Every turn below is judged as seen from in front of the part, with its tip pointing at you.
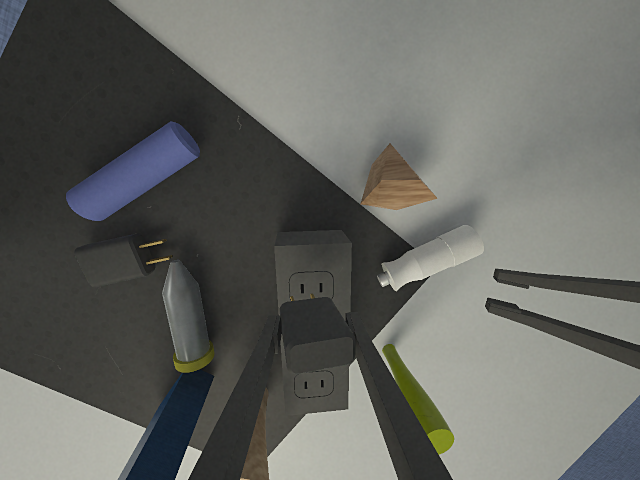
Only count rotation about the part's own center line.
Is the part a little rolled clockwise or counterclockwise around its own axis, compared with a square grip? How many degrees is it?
clockwise, 1°
